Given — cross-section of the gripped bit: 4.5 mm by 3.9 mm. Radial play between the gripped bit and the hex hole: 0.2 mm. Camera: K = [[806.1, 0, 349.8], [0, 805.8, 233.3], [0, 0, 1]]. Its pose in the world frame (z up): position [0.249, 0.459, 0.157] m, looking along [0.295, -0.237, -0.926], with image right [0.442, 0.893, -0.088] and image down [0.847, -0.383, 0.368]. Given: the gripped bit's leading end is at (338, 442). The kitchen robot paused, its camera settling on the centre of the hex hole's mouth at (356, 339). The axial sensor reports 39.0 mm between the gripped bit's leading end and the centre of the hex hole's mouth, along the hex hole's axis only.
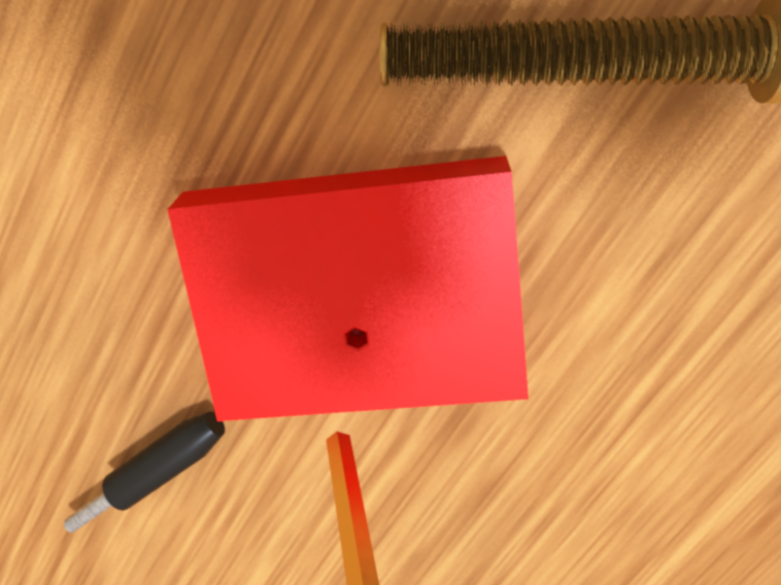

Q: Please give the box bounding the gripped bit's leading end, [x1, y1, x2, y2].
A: [326, 430, 351, 453]
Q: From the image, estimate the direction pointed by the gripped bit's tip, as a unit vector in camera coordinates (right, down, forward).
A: [-0.11, -0.30, 0.95]
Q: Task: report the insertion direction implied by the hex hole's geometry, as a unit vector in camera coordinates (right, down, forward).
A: [0.09, -0.37, 0.93]
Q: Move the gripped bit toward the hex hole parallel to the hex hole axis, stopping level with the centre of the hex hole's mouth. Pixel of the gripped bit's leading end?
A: (358, 326)
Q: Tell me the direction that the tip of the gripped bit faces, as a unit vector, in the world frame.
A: [-0.02, -0.21, -0.98]
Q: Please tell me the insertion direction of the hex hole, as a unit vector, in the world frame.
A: [0.00, 0.00, -1.00]
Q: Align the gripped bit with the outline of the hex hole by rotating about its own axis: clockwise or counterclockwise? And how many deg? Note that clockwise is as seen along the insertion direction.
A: clockwise, 0.3°
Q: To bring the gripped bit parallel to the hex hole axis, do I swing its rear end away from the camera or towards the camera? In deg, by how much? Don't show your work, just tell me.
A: away, 5.9°
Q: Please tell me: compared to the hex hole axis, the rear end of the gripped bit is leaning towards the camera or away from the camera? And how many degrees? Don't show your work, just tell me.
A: towards, 5.9°
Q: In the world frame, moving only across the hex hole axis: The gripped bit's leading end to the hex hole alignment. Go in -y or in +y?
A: -y
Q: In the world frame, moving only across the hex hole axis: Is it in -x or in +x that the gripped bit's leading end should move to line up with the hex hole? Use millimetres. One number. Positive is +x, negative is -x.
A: 3
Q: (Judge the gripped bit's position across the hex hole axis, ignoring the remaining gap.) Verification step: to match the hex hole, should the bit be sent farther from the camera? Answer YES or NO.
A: YES
